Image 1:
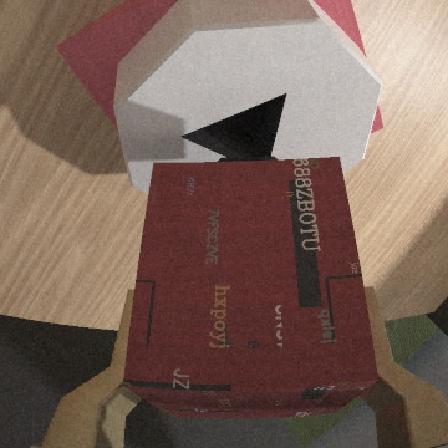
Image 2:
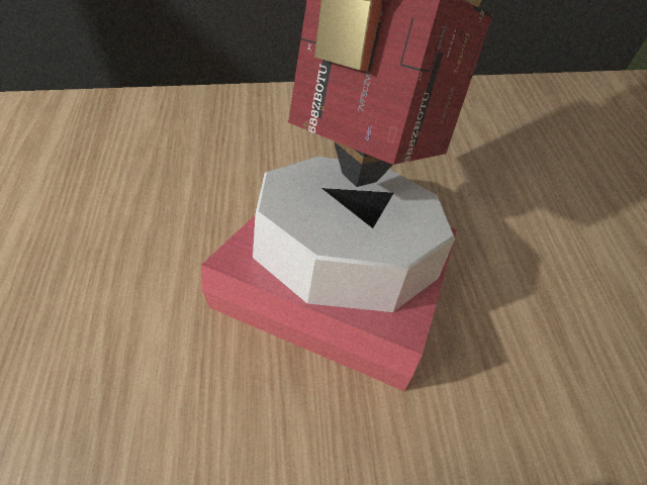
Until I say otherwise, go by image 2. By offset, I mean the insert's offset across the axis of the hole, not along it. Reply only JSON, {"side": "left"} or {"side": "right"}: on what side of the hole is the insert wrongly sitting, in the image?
{"side": "left"}
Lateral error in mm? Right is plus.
-4.4 mm
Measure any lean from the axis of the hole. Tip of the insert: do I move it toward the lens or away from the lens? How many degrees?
Away from the lens, 10°
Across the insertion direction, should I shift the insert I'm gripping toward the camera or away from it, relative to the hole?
I should shift it toward the camera.
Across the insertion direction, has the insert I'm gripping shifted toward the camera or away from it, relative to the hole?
It has shifted away from the camera.
